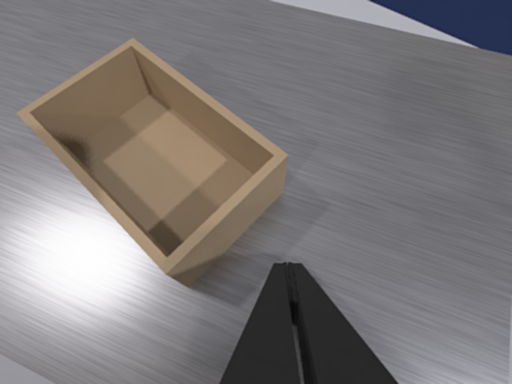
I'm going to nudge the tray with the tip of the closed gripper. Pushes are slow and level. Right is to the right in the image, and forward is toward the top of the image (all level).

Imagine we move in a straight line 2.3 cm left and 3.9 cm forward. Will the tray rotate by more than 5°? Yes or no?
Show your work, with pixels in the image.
The push goes from [287, 272] to [234, 188].
In the image, it goes mostly up.
The center of mass is at [161, 159]. Projected to the push's height, it's at [164, 163].
The push's line passes right of the center of mass.
Pushing up, right of the center of mass, turns it counterclockwise.
Answer: Yes

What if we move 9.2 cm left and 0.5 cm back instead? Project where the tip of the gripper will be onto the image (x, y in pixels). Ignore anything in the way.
[66, 285]
